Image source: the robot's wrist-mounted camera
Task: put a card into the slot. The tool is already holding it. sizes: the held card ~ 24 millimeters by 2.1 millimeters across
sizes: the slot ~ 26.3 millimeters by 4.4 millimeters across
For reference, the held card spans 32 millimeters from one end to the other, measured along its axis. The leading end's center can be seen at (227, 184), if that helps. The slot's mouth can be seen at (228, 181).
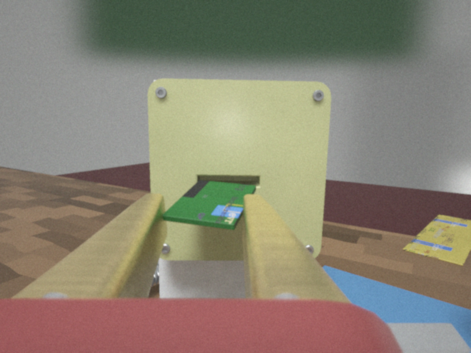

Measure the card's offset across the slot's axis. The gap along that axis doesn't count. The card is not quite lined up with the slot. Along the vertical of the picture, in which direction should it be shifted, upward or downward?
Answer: Upward
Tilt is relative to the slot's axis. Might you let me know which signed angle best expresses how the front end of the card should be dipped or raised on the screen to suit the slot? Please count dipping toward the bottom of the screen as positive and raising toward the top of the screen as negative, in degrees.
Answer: +10°
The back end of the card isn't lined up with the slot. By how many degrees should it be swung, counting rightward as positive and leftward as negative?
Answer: +17°
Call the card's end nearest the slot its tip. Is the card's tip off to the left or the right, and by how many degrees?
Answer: The right, 17°
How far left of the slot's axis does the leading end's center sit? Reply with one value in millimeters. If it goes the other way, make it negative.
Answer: 0.6
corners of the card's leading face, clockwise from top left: (199, 179), (256, 185), (256, 190), (199, 184)
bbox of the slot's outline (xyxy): [196, 175, 260, 186]
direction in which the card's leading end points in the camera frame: [0.27, -0.34, 0.90]
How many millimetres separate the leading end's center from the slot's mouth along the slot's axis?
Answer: Can't tell exactly when looking along the axis: probably 0 to 6 mm. A side view would help.
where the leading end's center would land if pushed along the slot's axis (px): (227, 183)
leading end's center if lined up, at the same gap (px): (228, 182)
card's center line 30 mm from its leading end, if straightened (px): (226, 204)
